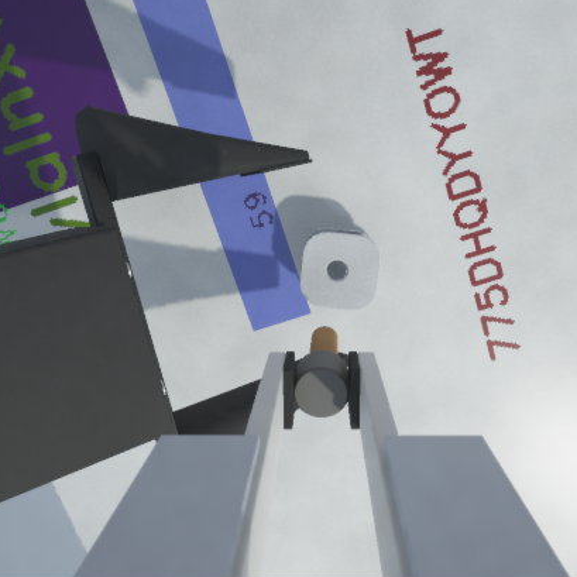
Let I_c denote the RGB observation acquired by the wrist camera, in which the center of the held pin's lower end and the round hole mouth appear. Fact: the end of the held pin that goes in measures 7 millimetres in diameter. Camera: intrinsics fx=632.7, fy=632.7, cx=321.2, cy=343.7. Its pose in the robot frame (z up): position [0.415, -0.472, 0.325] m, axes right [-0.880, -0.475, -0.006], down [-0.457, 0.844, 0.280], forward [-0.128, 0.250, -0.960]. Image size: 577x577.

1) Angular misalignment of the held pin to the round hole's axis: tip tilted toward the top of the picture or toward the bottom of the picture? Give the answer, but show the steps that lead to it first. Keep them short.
Tip at (324, 338)
30 mm back along its center line: (321, 388)
If it were straight, that would be at (324, 376)
The difference has a component of 12.1 px toward the bottom of the picture
At about 4.38 px/mm, that's 12.1 / 4.38 = 2.8 mm
Its tail end leans asin(2.8 / 30) = 5° that way, so its tip points toward the top of the picture
So: up
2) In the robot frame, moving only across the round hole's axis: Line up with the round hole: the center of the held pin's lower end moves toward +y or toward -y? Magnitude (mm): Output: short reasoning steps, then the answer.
Move to the right ≈ 4.5 mm, along [-0.88, -0.47, 0.00]
Move toward the bottom of the picture ≈ -4.1 mm, along [-0.47, 0.88, 0.00]
y: 4.5 × -0.47 + -4.1 × 0.88 = -5.7 mm
So: -y, 5.7 mm
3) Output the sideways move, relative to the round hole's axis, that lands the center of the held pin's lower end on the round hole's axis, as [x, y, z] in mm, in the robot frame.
[-2.0, -5.7, 0.0]
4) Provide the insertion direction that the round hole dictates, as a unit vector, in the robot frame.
[0.00, 0.00, -1.00]
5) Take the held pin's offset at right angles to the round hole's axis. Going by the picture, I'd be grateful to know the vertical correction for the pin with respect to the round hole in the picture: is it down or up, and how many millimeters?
Up, 4.1 mm
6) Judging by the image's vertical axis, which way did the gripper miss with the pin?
Down
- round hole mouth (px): (336, 270)
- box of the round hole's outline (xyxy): [326, 260, 347, 280]
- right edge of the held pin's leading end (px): (338, 338)
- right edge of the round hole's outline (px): (347, 270)
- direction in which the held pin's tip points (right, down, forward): [0.03, -0.37, 0.93]
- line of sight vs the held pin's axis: 21°
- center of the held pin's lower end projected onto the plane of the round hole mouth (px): (325, 281)
